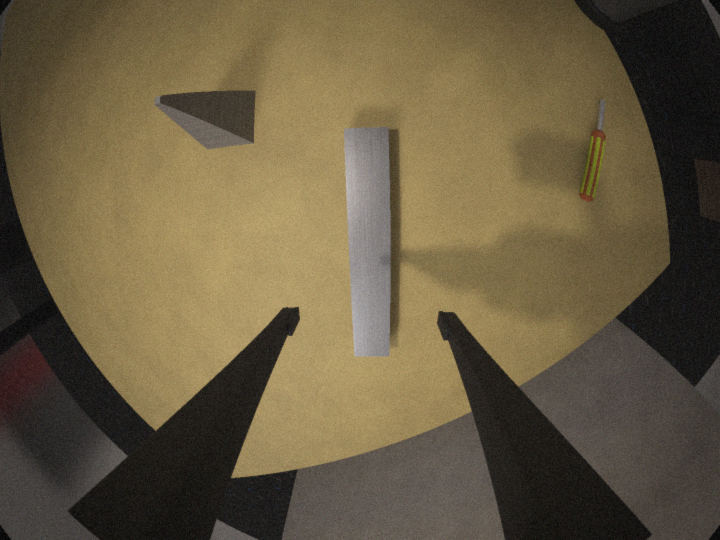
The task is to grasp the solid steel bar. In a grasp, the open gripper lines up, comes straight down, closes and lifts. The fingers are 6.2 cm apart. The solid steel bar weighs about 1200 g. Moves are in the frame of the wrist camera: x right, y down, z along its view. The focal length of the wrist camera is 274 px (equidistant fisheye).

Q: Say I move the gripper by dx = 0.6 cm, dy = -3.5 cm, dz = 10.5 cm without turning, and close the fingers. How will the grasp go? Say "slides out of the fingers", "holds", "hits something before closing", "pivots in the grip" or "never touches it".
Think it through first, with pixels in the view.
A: Open fingertips: (334, 251) and (410, 253)
Their height above the table: 2.0 cm
Way in: clear.
The fingers overlap it by 0.4 cm from their tips.
Width at the pads: 3.3 cm
Once gripped, the pads press on it head-on.
Weight: about 1200 g
Center of mass: (370, 251), 0.1 cm horizontally from the middle of where it's gripped
The pads can hold that.
Answer: holds
